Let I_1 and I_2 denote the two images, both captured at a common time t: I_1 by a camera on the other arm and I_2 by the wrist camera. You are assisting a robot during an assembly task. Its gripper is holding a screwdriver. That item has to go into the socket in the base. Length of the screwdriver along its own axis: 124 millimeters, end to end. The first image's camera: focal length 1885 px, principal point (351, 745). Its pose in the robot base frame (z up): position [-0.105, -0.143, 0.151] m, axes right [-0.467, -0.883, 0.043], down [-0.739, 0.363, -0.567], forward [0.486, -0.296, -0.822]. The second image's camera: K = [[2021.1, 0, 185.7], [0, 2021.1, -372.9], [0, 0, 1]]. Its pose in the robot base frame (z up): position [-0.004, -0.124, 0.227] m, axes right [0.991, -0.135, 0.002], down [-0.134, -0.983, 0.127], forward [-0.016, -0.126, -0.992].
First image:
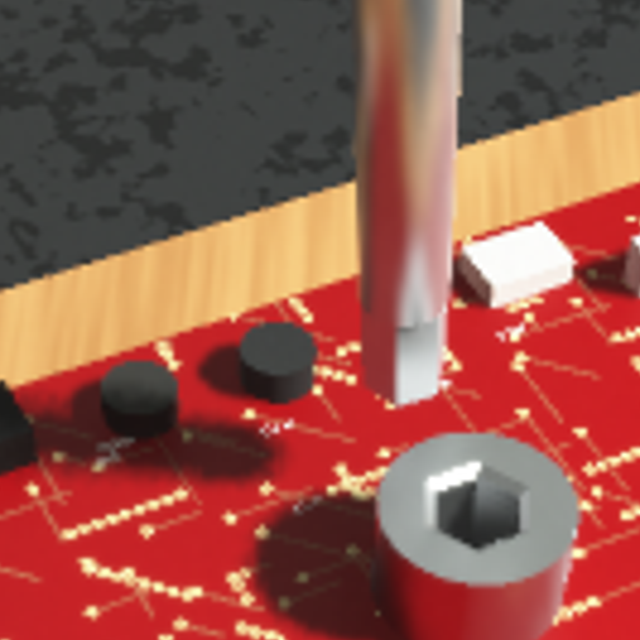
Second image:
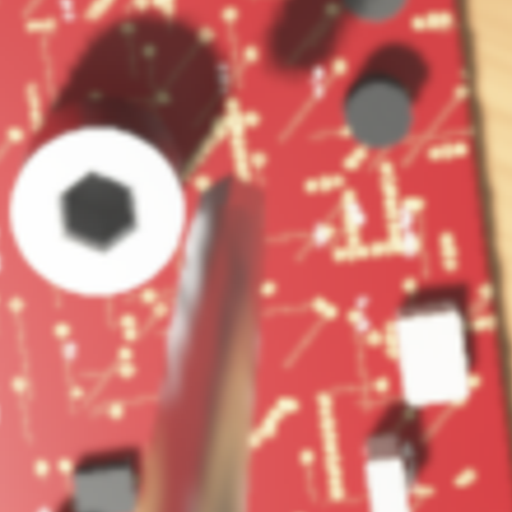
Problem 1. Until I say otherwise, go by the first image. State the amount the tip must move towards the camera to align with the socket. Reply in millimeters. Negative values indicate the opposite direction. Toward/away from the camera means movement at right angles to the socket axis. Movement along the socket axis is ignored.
11.0
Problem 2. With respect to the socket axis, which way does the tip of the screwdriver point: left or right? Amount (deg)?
Right, 3 degrees
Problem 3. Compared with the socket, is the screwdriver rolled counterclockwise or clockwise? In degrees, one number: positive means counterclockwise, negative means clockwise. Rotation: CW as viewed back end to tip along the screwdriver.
-8
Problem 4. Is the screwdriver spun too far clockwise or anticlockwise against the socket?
clockwise
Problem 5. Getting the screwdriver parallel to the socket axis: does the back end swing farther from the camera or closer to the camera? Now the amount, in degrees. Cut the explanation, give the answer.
Farther, 6 degrees
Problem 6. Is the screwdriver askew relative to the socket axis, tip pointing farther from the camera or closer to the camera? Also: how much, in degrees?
Farther, 6 degrees
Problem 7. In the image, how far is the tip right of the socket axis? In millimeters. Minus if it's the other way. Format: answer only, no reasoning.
-7.2
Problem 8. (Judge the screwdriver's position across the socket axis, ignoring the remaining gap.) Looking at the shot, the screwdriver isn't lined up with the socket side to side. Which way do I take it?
Right
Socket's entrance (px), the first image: (478, 506)
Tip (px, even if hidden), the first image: (403, 376)
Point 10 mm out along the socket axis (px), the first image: (491, 417)
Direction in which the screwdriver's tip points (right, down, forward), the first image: [0.02, 0.49, 0.87]
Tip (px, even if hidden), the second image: (232, 207)
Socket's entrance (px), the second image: (97, 212)
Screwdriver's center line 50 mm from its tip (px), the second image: (201, 433)
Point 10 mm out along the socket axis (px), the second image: (93, 256)
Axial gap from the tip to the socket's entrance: 2.5 mm
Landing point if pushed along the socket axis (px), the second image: (232, 197)
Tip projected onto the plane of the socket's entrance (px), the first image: (401, 398)
